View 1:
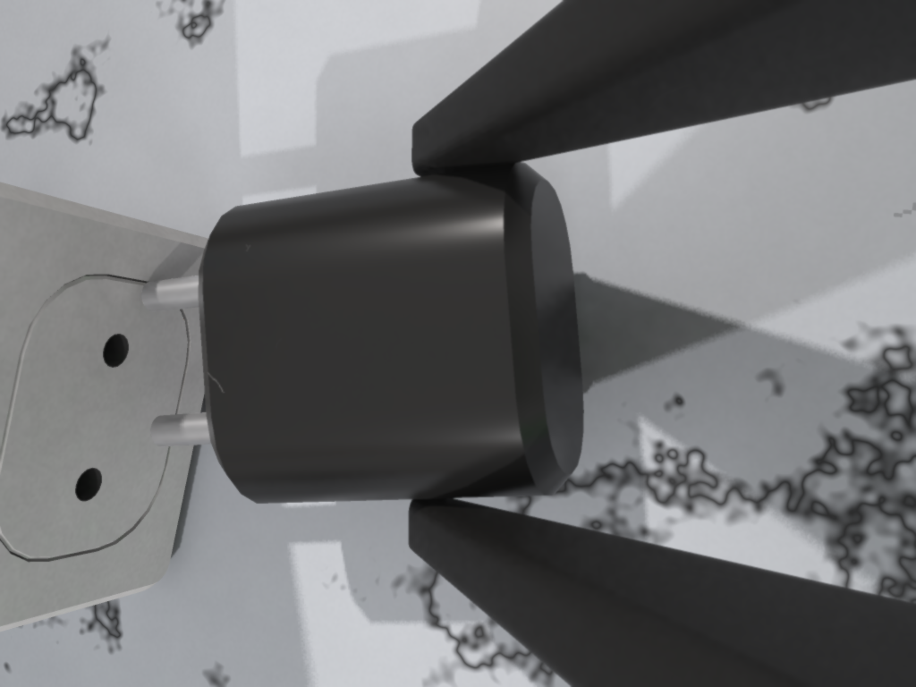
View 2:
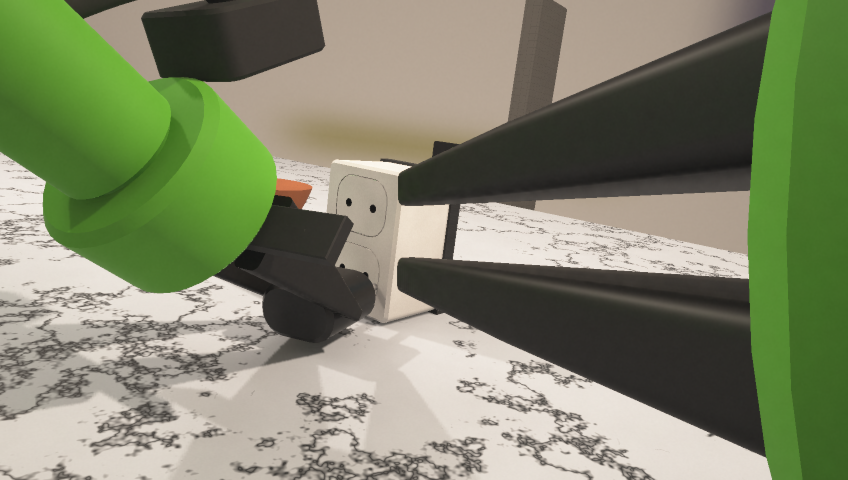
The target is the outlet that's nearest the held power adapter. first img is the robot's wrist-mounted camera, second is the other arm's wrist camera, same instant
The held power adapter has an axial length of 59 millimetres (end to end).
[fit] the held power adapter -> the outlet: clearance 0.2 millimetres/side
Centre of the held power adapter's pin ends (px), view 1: [153, 364]
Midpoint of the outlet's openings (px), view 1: [102, 417]
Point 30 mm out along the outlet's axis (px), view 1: [282, 472]
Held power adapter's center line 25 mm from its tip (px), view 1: [309, 349]
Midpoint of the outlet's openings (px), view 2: [353, 271]
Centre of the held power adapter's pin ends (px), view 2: [359, 283]
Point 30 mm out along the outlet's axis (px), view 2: [311, 278]
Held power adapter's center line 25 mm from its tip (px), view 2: [334, 295]
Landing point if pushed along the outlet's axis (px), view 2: [363, 282]
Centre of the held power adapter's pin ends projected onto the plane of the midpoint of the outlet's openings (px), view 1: [135, 359]
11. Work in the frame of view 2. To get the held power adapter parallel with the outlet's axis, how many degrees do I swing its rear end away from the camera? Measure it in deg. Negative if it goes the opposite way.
15
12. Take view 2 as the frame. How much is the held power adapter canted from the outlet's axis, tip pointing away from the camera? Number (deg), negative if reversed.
15
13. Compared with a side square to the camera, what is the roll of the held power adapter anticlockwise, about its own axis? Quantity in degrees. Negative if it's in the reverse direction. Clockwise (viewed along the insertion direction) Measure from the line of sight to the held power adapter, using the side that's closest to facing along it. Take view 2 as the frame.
-31
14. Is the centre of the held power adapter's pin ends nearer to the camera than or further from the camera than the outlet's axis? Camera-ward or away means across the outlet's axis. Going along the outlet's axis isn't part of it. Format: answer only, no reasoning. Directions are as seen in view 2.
Nearer
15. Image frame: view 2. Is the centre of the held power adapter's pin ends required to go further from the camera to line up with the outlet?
Yes
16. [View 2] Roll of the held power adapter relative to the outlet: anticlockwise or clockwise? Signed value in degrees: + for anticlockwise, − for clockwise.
3
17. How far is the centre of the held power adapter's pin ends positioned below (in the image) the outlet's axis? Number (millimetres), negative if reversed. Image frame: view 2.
7.0
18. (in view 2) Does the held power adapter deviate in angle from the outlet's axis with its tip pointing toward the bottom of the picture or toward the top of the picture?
Up
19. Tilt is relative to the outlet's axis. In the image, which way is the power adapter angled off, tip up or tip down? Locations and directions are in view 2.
Tip up
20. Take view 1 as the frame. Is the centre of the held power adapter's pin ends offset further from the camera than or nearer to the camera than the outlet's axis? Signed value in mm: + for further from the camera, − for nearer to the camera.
2.6
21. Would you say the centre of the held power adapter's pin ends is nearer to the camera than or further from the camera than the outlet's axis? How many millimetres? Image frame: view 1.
2.6 mm further
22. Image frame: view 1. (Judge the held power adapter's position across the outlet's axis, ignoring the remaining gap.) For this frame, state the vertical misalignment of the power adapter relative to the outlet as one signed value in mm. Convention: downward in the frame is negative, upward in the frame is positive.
+9.1 mm
